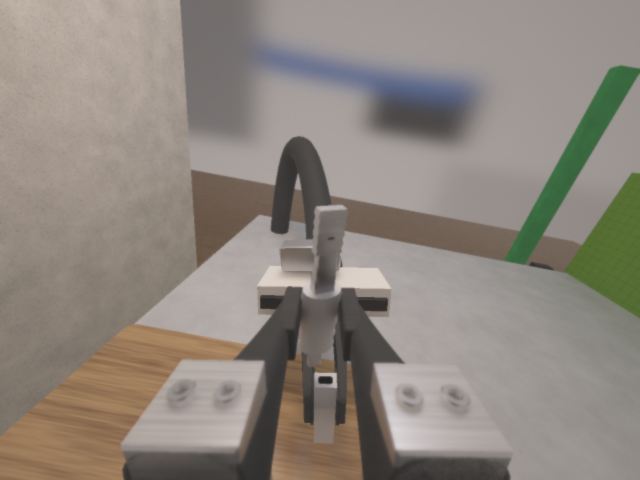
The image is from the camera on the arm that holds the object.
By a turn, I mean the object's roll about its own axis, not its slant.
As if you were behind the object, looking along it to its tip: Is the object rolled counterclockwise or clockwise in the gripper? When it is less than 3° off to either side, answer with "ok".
Counterclockwise
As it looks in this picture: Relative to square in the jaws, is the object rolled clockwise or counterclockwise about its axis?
Counterclockwise
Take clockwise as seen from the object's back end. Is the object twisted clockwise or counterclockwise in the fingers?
Counterclockwise
